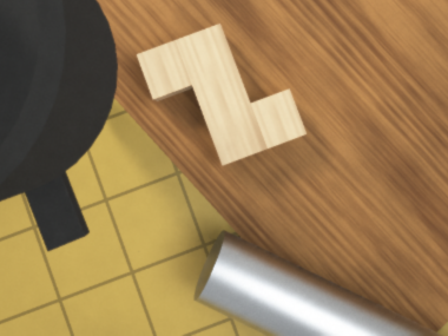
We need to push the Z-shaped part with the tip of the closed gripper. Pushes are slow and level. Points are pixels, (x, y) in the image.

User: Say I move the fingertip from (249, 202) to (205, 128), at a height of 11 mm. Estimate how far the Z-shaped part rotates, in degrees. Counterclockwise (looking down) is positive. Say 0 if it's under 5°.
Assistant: -15
